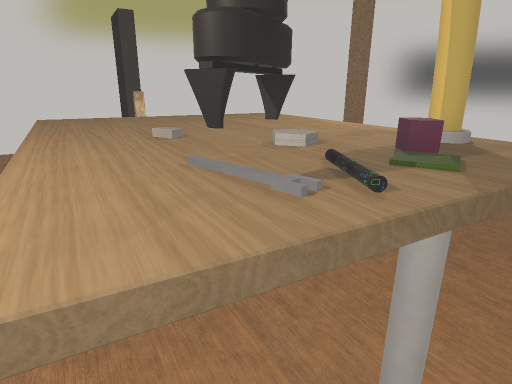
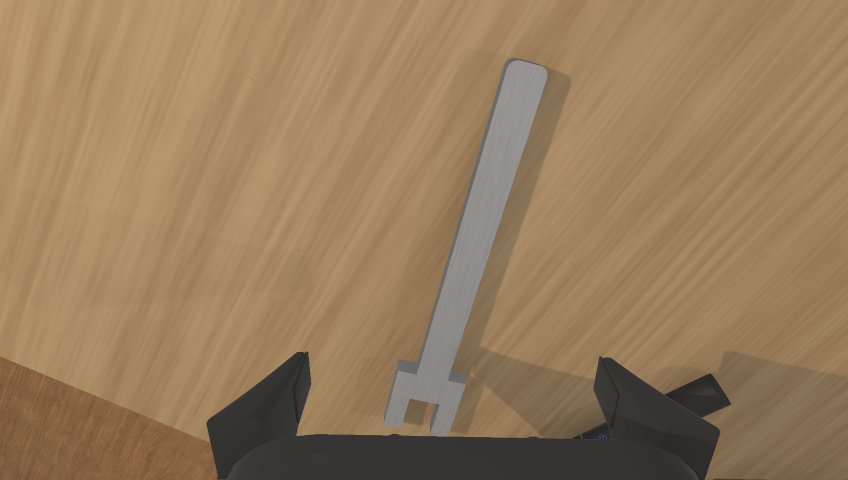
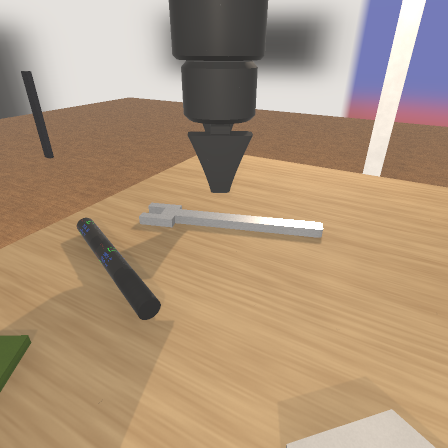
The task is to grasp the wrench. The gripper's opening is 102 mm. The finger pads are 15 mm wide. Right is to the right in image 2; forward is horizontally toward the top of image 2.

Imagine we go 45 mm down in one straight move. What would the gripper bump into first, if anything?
Nothing
